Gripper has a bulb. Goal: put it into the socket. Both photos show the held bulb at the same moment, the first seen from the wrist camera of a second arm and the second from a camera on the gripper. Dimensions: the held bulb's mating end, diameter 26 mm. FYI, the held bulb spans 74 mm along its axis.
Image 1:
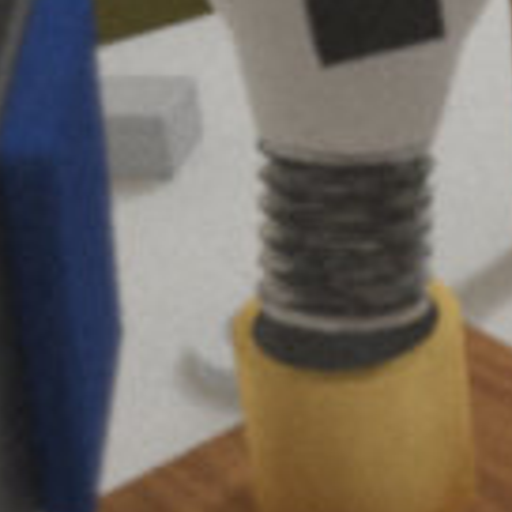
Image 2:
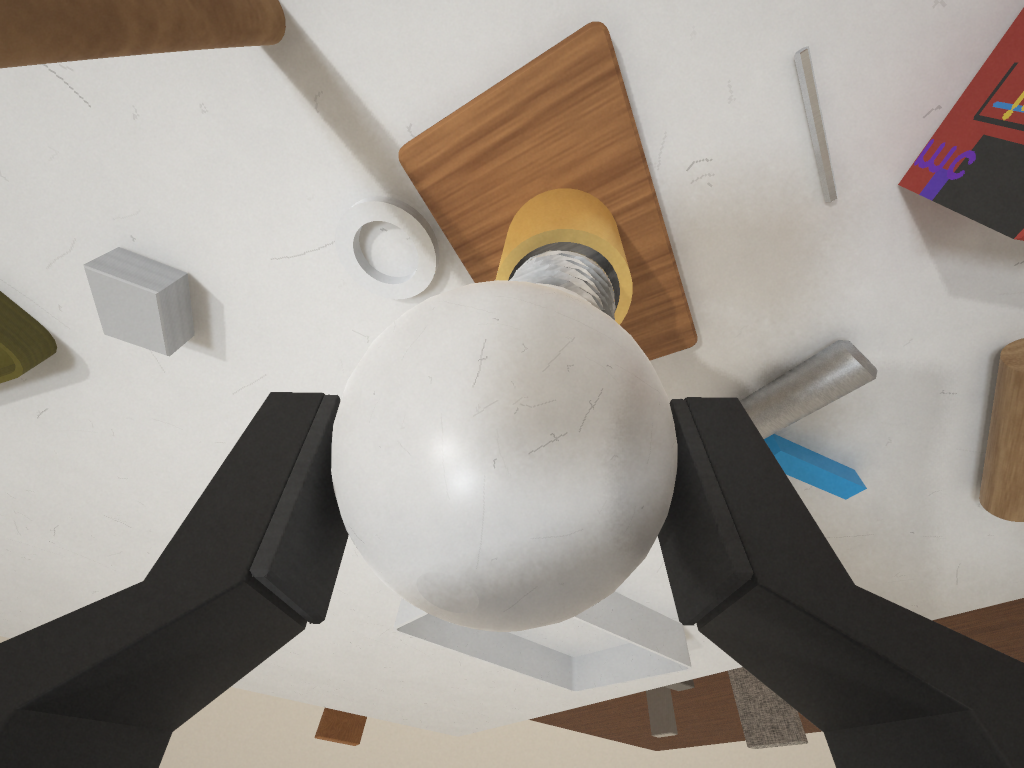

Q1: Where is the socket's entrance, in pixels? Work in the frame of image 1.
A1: (345,320)
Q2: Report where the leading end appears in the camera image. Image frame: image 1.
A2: (343,303)
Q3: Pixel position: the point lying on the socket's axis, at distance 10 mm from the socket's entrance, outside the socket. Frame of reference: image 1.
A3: (337,259)
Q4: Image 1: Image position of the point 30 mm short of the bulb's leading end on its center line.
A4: (347,101)
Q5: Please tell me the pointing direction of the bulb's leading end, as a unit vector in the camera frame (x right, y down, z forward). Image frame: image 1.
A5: [-0.02, 0.97, 0.26]
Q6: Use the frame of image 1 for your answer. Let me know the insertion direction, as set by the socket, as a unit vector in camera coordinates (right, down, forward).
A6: [0.10, 0.90, 0.42]
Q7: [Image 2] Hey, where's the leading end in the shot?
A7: (561,302)
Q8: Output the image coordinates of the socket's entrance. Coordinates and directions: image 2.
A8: (561,297)
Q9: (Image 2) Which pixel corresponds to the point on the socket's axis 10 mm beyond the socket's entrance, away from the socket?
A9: (562,319)
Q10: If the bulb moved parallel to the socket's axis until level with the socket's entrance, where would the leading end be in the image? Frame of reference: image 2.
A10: (561,296)
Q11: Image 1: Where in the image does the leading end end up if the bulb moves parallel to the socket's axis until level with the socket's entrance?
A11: (345,319)
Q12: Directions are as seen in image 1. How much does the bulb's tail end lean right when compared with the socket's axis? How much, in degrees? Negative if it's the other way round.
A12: 7
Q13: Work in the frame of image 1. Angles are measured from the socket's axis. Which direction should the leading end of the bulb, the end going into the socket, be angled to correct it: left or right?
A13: right
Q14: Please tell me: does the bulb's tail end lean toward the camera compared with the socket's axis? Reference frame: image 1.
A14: no
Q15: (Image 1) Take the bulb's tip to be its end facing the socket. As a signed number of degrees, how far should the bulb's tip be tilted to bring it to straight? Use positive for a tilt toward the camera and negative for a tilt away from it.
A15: -10°
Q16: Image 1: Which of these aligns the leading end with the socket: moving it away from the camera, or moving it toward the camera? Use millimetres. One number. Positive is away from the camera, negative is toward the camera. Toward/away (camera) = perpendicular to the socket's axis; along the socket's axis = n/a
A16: -0.2
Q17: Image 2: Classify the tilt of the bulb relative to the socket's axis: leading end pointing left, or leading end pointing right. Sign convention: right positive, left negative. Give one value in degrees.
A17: 8
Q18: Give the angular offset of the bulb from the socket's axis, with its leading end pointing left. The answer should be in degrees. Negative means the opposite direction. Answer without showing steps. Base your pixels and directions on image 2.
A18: -8
